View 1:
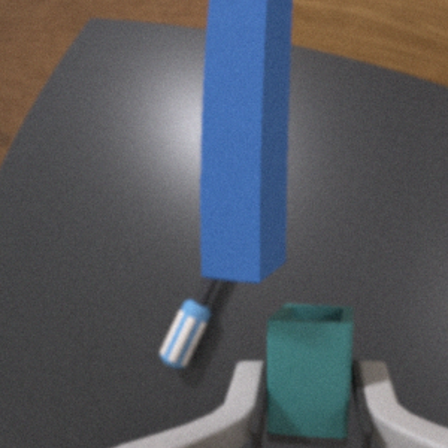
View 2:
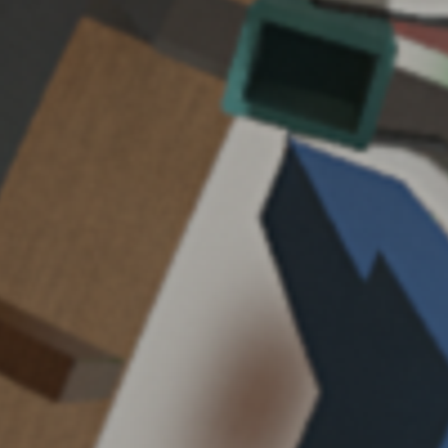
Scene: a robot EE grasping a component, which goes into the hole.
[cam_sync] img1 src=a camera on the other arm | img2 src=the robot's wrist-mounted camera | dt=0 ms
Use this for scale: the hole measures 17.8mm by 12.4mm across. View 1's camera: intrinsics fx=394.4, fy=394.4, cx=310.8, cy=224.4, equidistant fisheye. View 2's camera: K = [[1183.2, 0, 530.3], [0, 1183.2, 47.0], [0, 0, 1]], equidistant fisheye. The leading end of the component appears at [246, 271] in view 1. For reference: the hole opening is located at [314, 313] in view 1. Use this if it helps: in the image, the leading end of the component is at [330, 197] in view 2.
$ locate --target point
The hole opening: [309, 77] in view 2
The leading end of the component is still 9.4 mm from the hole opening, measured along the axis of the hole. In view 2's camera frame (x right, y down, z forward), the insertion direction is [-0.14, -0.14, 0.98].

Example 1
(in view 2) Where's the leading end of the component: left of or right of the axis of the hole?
Right
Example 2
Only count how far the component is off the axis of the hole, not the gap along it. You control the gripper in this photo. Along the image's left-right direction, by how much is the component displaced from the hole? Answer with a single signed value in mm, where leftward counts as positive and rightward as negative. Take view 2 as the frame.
-3 mm
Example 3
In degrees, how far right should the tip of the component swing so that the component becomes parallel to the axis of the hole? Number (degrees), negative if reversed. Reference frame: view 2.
10
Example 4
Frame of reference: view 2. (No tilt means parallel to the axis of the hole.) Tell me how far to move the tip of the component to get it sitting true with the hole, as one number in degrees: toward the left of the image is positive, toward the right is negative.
-10°
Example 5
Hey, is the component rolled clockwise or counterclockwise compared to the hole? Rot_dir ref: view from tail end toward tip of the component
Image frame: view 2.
Clockwise
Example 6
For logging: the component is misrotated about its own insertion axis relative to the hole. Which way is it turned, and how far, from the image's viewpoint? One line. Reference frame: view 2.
clockwise 6 degrees
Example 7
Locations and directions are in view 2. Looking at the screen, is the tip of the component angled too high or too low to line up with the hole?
Too high
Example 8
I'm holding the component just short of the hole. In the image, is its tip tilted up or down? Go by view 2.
Up
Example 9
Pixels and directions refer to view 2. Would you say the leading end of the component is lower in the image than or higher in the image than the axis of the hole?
Lower
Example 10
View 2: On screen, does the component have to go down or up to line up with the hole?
Up
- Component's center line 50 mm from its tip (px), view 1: [252, 32]
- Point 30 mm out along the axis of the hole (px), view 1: [317, 179]
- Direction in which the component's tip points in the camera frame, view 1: [-0.02, 0.99, 0.14]
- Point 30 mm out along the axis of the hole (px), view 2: [299, 118]
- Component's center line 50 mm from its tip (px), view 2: [411, 340]
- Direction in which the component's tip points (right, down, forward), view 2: [-0.32, -0.17, 0.93]
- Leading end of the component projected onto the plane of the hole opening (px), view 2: [331, 180]
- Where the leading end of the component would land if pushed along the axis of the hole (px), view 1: [246, 315]
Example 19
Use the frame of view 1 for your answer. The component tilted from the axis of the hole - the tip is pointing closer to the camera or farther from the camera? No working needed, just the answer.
Farther
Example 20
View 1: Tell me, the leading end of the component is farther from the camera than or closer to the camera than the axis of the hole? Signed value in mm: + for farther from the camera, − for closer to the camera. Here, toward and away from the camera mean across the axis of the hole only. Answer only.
-5
